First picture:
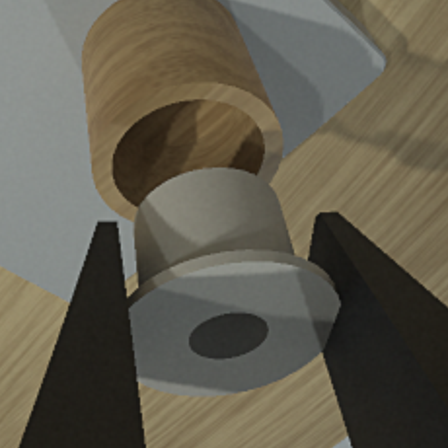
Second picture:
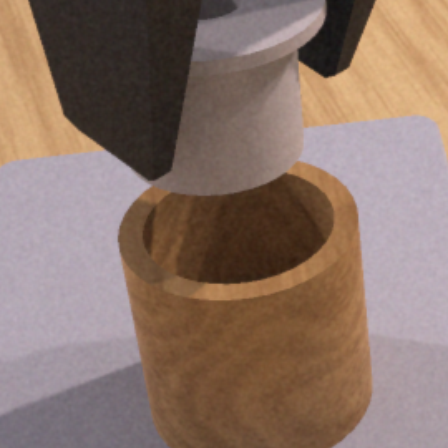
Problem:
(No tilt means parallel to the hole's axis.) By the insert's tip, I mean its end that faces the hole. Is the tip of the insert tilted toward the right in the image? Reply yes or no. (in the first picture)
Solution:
yes

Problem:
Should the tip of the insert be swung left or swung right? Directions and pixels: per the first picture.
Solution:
It should be swung left.

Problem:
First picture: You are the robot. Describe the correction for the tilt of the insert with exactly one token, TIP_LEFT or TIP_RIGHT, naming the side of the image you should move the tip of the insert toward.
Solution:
TIP_LEFT

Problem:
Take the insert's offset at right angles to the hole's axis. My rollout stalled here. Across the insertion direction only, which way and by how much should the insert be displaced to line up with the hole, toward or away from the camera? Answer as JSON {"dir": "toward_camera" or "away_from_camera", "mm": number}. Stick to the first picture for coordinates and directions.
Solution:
{"dir": "toward_camera", "mm": 2}

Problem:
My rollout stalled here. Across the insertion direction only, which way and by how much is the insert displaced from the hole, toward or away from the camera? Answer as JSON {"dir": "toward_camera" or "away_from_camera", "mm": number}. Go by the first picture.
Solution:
{"dir": "away_from_camera", "mm": 2}
